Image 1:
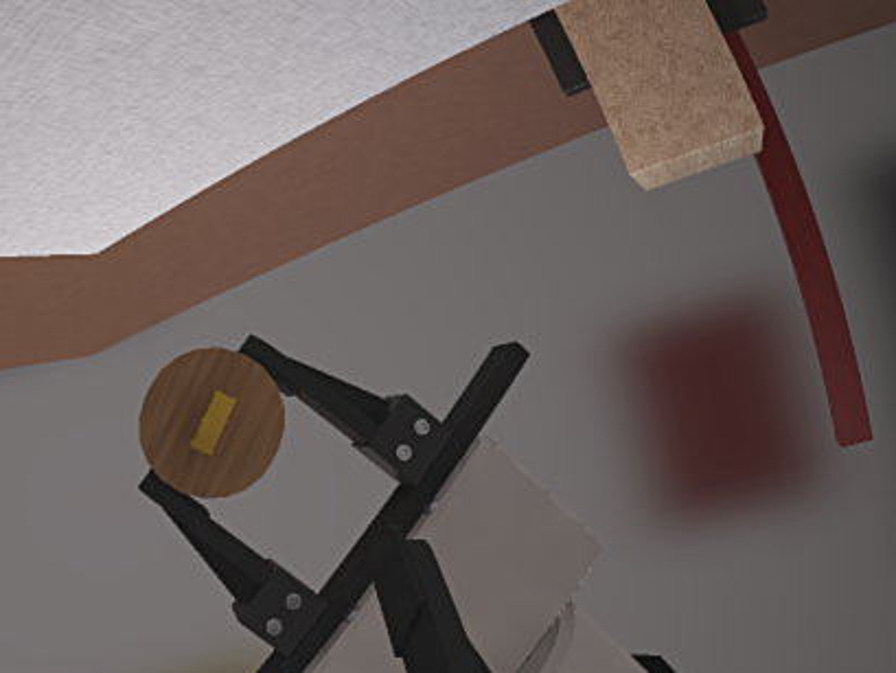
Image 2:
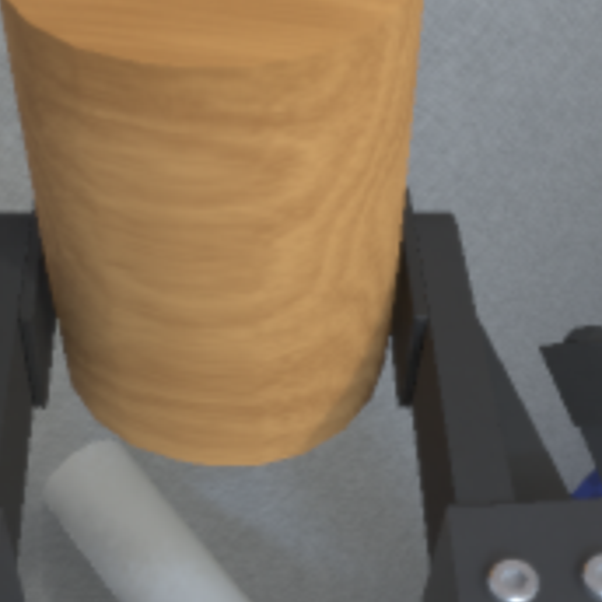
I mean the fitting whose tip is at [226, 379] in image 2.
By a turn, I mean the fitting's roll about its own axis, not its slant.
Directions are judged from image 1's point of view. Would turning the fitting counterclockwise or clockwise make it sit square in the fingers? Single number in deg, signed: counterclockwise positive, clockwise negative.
-12
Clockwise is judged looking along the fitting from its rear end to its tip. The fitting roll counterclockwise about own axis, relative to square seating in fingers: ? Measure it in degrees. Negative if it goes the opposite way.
-12
